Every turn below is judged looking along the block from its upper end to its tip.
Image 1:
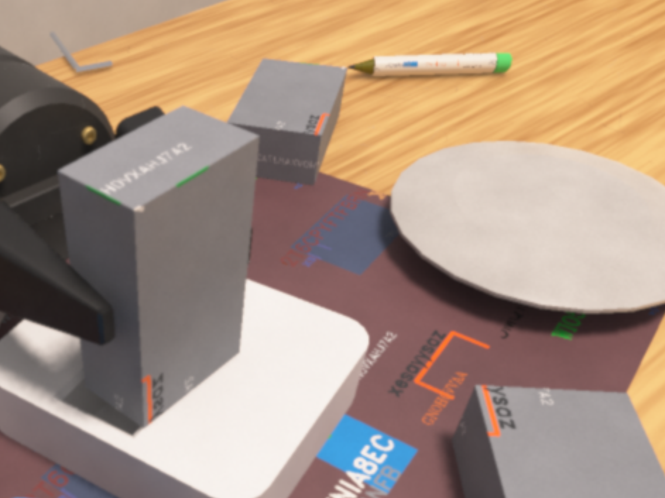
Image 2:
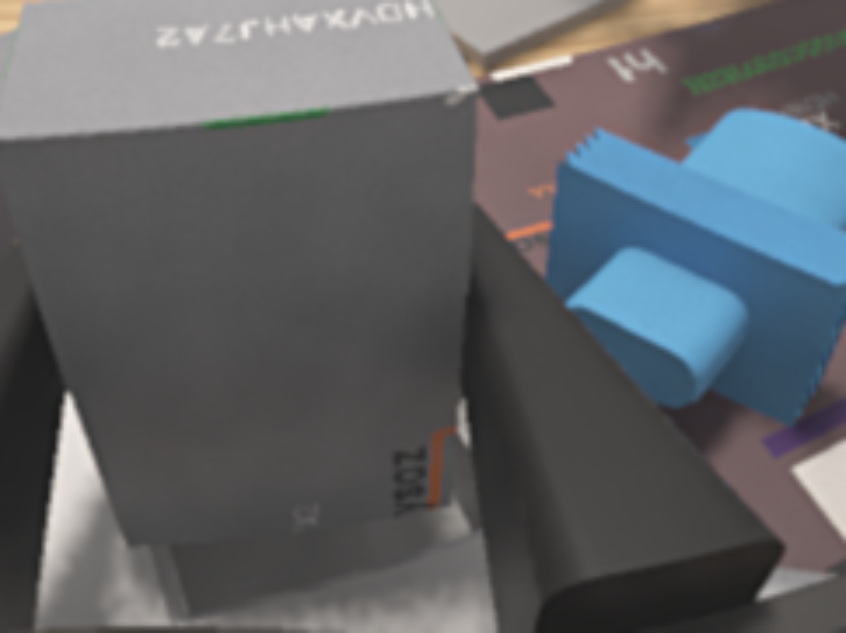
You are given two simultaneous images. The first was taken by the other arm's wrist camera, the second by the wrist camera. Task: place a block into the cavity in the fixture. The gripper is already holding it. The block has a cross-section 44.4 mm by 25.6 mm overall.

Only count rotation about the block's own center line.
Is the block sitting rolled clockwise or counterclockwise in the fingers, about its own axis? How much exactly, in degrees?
counterclockwise, 7°
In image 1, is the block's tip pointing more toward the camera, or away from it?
away
